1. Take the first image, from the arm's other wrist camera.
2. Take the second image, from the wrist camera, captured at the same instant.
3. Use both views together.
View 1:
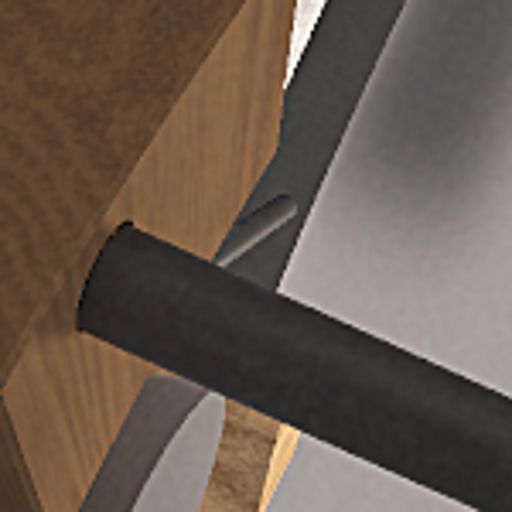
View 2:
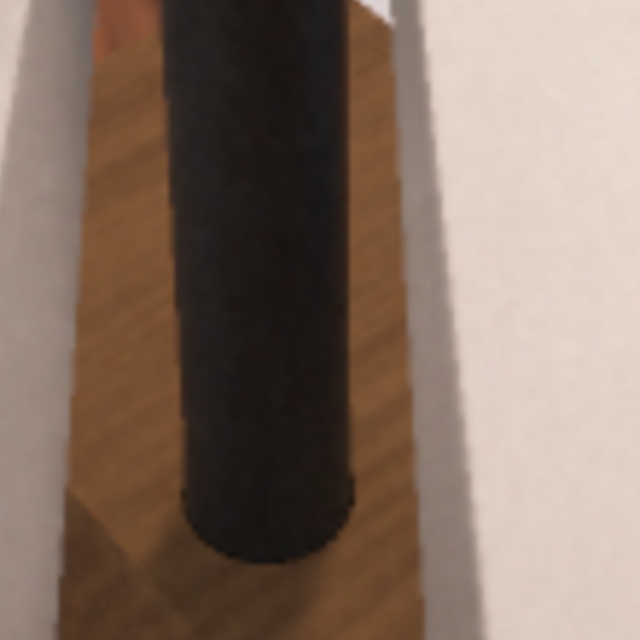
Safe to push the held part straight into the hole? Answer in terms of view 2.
Yes. It's lined up and straight, so push it straight in.
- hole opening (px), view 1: (105, 277)
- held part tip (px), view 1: (106, 278)
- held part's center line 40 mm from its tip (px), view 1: (480, 447)
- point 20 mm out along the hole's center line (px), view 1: (288, 360)
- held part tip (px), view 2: (268, 491)
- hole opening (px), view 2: (268, 490)
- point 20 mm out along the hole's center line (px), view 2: (261, 275)
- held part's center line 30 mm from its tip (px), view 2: (258, 157)
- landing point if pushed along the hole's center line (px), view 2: (268, 492)
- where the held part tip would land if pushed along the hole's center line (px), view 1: (104, 277)
